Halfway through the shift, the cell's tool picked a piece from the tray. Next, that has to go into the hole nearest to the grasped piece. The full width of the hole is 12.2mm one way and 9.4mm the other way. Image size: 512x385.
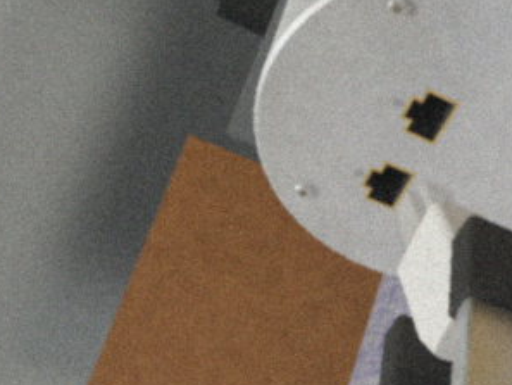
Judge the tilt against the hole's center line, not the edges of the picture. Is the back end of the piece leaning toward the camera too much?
Yes
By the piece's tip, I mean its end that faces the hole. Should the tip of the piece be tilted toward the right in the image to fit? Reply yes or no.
yes
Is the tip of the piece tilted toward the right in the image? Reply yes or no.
no
